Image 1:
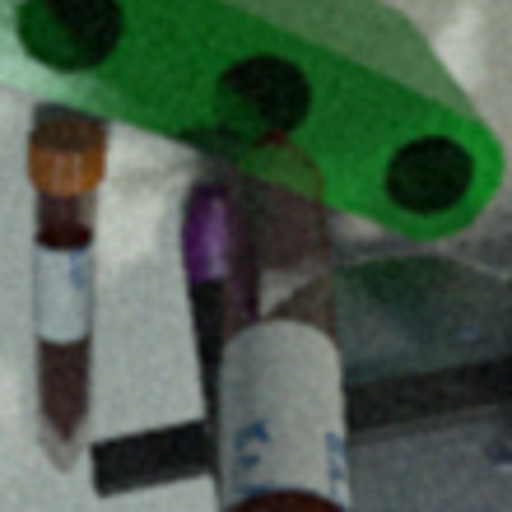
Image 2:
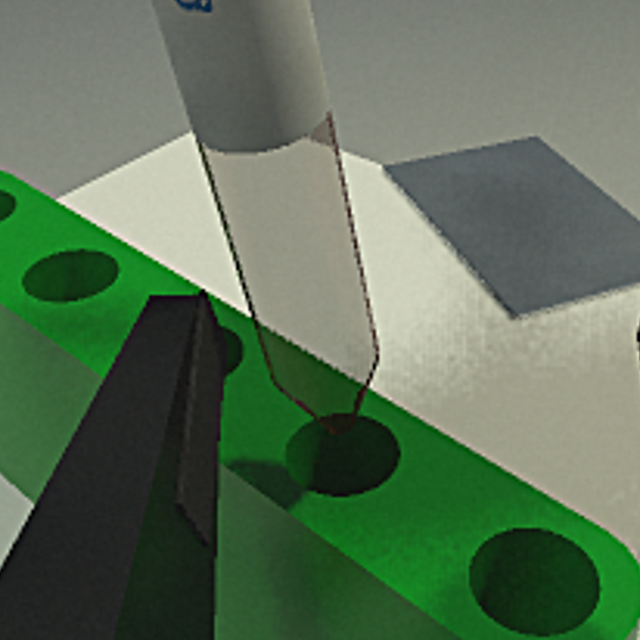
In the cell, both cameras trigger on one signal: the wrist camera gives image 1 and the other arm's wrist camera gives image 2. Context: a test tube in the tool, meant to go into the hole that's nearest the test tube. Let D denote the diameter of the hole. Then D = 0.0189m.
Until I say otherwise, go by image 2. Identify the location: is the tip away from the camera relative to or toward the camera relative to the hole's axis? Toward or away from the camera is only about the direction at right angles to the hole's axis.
toward
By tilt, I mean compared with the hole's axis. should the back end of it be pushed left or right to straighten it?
right
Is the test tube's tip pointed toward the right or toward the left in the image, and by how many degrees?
Toward the right, 9°
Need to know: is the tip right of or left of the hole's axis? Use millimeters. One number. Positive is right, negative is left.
-0.1
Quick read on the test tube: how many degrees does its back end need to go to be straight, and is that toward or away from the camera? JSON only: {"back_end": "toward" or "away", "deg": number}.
{"back_end": "away", "deg": 6}
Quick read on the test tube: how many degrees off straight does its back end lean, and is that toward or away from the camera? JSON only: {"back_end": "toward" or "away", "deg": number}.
{"back_end": "toward", "deg": 6}
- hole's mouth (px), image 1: (261, 100)
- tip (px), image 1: (273, 137)
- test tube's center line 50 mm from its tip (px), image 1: (279, 332)
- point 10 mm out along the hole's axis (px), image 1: (269, 123)
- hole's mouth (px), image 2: (342, 453)
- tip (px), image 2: (340, 424)
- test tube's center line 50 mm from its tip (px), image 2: (272, 158)
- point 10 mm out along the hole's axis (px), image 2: (341, 407)
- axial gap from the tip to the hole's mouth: 9.6 mm
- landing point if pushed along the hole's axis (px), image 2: (342, 468)
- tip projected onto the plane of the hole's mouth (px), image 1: (266, 115)
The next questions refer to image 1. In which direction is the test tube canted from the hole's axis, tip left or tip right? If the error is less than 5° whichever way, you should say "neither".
right
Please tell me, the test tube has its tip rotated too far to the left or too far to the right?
Too far to the right.
